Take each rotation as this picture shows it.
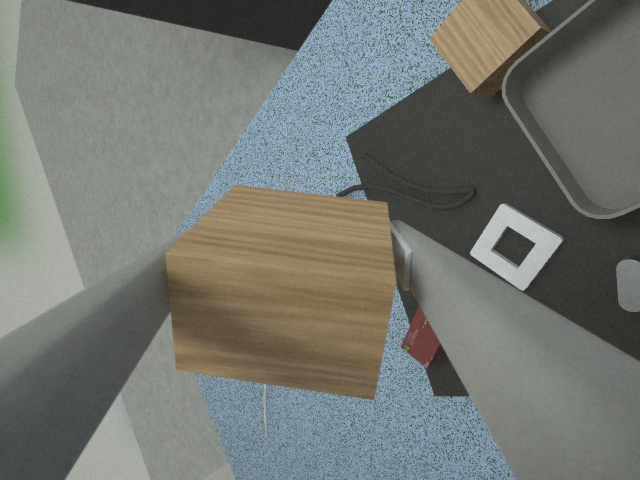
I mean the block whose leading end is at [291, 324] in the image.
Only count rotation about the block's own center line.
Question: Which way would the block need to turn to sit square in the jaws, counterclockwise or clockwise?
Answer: counterclockwise

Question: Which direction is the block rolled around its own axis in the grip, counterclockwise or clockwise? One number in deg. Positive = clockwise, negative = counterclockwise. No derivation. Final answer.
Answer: +9
